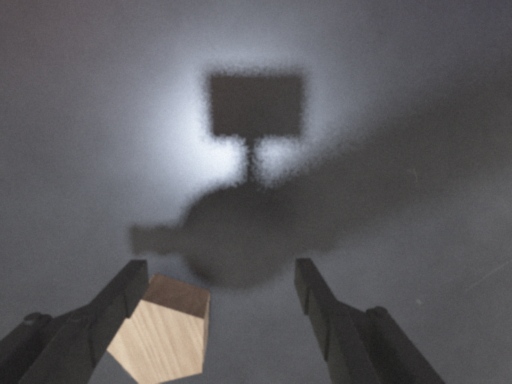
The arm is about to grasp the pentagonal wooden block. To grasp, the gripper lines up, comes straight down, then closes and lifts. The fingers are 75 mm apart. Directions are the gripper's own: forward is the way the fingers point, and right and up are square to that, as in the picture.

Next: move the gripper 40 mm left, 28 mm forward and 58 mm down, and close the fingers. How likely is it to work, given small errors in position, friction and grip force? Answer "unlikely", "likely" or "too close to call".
likely

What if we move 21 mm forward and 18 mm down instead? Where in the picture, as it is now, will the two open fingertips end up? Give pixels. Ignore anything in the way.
(162, 280) and (286, 279)
